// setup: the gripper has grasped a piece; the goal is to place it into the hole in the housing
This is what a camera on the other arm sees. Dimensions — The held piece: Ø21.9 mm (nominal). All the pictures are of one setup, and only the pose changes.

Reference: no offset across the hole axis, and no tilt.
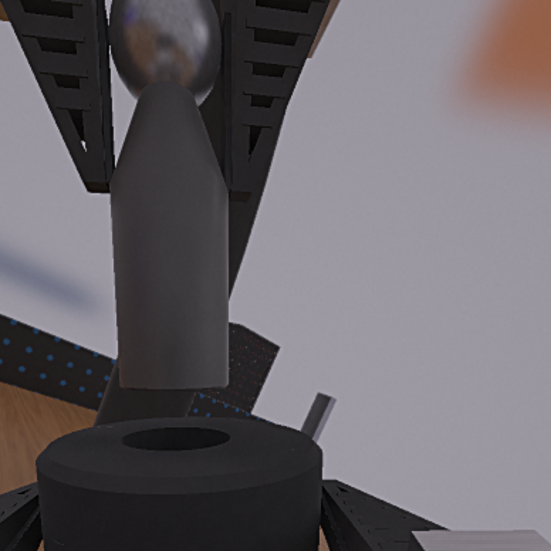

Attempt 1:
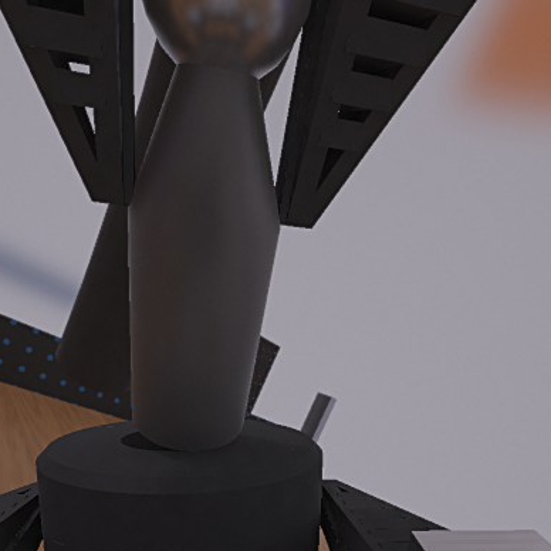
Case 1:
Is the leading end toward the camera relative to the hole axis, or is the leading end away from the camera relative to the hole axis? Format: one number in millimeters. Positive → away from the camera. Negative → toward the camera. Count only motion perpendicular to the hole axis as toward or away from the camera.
-4

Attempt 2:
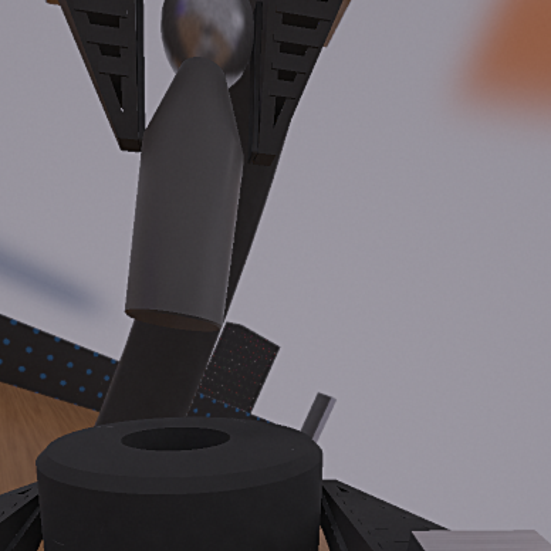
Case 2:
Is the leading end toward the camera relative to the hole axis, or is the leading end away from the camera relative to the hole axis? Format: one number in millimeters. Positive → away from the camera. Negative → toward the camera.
11

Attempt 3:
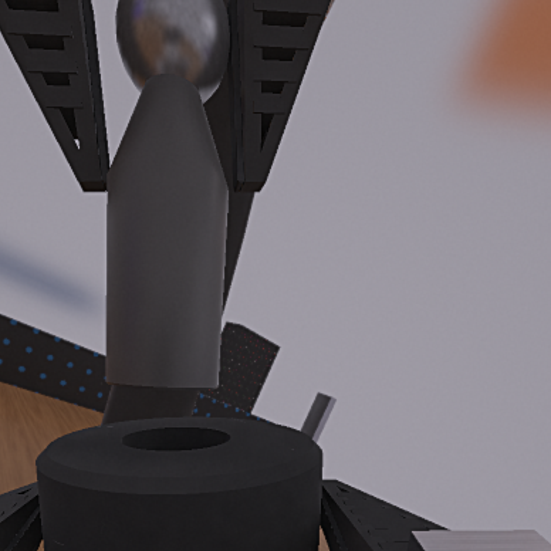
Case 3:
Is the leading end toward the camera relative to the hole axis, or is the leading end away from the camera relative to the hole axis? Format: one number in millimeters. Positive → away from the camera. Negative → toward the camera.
-2

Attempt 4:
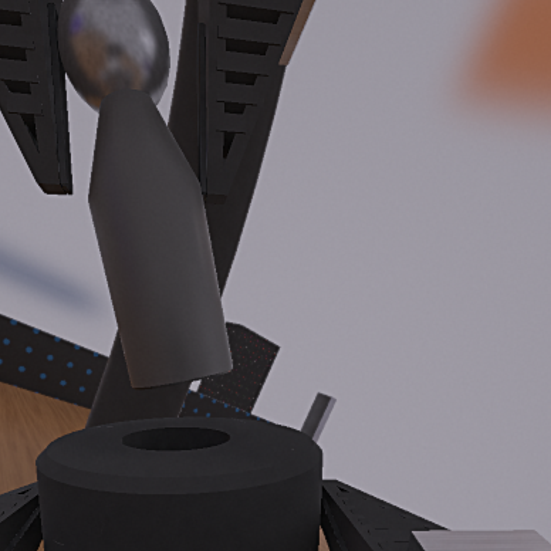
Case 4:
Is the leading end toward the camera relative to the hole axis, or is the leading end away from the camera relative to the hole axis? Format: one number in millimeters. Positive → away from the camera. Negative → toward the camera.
4

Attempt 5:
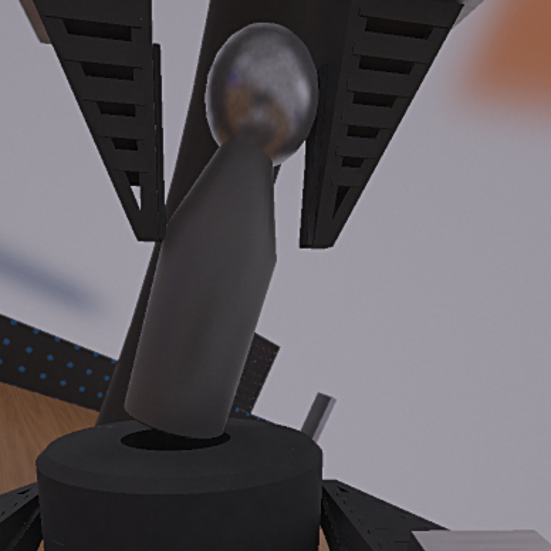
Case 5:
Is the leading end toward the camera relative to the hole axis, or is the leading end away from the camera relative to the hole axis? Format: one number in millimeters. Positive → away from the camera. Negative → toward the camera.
3

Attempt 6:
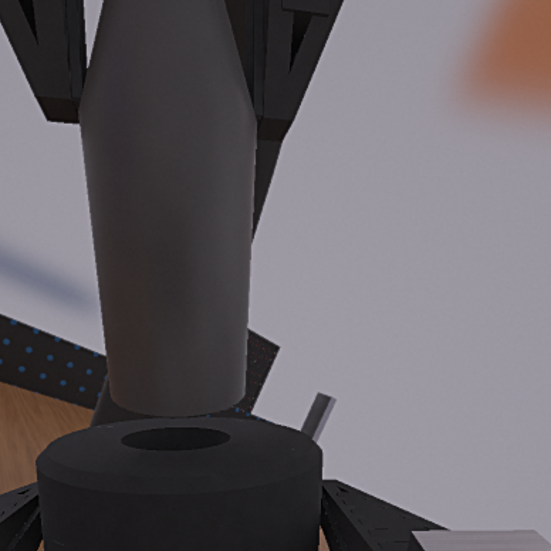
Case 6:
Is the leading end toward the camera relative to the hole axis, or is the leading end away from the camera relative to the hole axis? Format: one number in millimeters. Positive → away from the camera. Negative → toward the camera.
-16

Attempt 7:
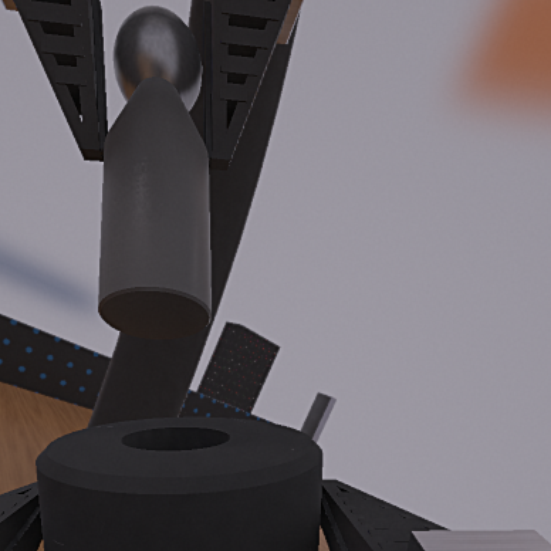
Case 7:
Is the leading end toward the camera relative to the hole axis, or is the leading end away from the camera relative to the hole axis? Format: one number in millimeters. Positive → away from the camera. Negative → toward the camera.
0
